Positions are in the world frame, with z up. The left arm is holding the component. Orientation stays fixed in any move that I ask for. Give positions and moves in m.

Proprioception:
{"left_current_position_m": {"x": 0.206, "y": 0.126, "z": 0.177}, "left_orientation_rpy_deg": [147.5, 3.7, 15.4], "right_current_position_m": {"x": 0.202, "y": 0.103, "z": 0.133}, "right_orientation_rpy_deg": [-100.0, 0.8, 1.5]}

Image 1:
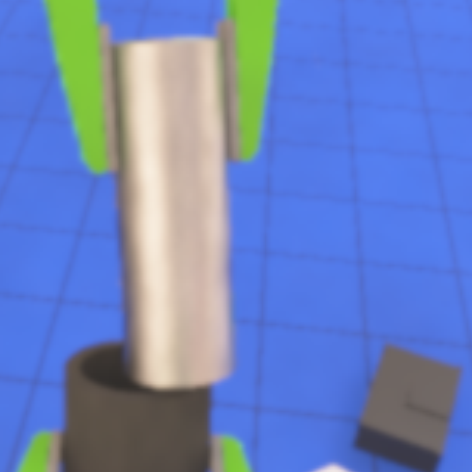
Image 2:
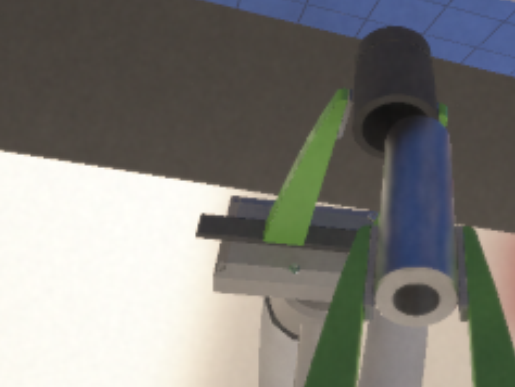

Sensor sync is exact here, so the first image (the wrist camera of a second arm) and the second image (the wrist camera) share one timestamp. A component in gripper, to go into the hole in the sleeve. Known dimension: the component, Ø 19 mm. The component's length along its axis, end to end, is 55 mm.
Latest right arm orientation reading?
[-100.0, 0.8, 1.5]
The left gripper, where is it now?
{"x": 0.206, "y": 0.126, "z": 0.177}
